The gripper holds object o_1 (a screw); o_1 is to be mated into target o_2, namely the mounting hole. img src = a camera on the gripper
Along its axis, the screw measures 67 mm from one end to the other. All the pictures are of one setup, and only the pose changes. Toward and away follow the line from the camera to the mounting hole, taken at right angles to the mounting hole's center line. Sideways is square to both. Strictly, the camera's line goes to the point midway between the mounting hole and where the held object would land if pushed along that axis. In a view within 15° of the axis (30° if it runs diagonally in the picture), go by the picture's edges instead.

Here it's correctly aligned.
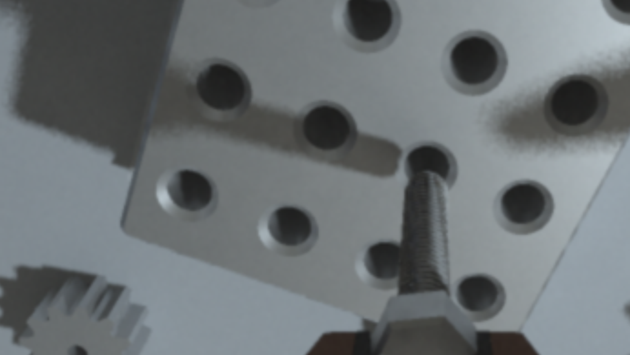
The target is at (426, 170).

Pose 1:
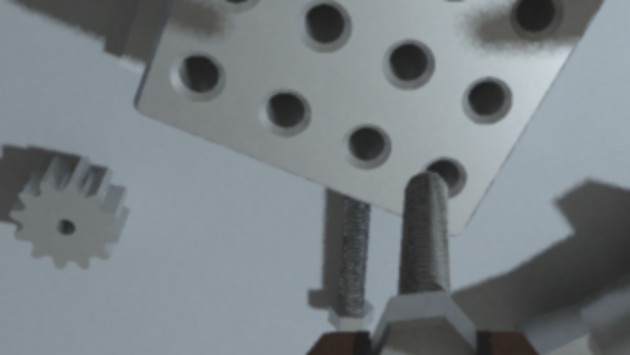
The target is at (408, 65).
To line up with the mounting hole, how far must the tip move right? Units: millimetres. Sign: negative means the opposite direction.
+1.5
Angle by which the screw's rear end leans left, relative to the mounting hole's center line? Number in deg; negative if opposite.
+5
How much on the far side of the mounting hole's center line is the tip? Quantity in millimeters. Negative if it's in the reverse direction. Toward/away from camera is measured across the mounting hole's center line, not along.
+5.6

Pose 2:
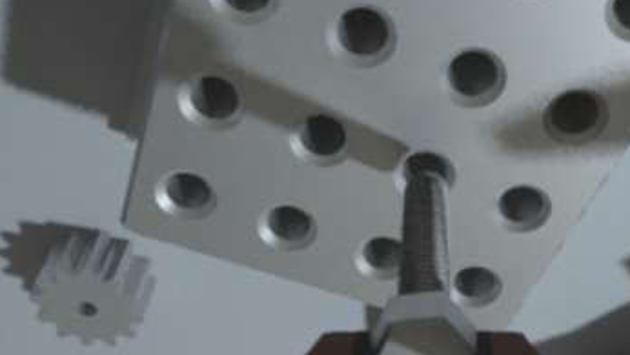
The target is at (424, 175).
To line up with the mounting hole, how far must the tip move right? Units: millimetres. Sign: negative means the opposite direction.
-0.5
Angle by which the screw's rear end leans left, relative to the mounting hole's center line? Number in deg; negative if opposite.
0
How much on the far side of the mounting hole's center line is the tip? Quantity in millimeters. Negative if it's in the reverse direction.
-2.9

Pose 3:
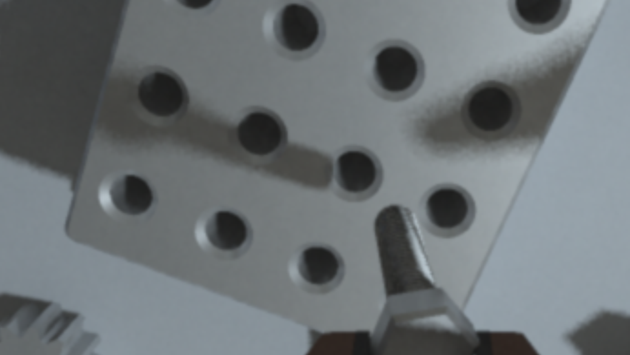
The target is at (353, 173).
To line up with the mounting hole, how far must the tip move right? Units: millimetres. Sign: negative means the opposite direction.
-12.2
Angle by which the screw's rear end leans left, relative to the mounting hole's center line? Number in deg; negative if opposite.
-7
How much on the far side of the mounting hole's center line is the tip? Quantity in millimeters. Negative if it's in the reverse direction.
+2.5

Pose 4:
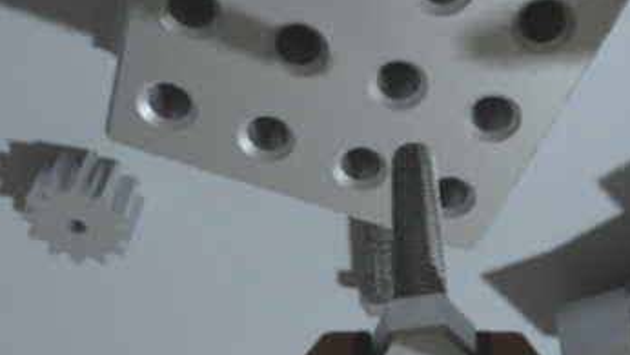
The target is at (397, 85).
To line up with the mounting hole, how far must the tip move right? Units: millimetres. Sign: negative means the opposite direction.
-4.4
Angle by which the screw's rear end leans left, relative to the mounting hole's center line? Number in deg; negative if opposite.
-2
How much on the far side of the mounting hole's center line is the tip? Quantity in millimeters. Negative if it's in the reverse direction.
+0.2

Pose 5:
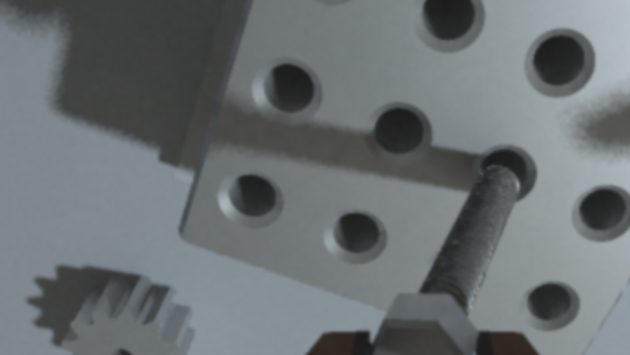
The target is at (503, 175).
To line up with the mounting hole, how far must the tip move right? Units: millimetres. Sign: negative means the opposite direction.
+1.5
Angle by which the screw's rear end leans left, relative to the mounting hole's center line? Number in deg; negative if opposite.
+15
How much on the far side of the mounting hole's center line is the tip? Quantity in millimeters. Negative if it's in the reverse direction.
+0.7

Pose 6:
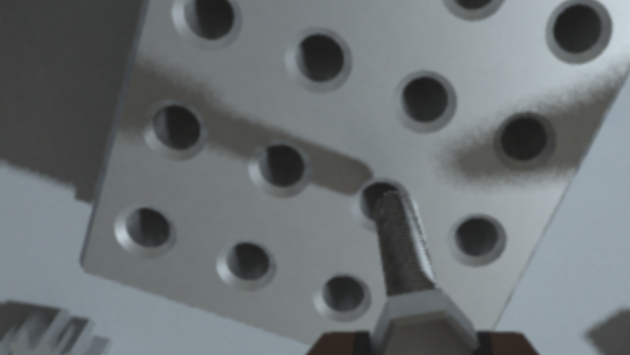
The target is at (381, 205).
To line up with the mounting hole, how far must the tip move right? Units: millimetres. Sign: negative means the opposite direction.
-3.4
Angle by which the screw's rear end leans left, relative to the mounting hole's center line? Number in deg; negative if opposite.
-5
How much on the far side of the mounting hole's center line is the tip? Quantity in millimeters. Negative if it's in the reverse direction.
-4.5

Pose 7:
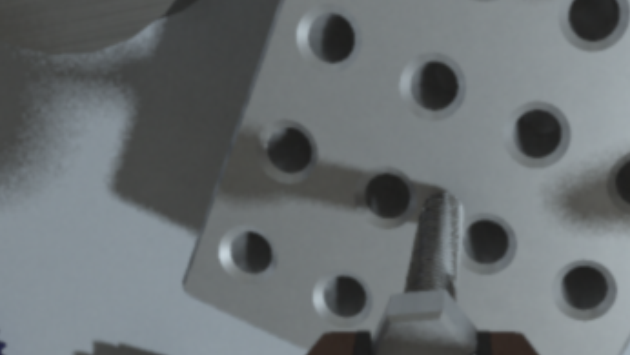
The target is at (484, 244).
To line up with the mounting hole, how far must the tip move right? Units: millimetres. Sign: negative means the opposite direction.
+12.2
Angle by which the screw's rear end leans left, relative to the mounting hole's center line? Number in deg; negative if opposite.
-8
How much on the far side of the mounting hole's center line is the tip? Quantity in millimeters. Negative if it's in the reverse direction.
-3.1
